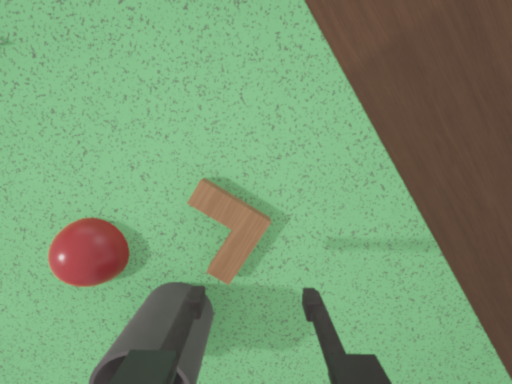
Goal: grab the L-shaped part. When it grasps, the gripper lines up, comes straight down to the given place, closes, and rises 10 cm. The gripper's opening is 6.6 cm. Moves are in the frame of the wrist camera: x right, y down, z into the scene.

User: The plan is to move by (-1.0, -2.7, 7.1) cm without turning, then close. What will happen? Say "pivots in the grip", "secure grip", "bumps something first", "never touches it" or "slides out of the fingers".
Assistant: secure grip
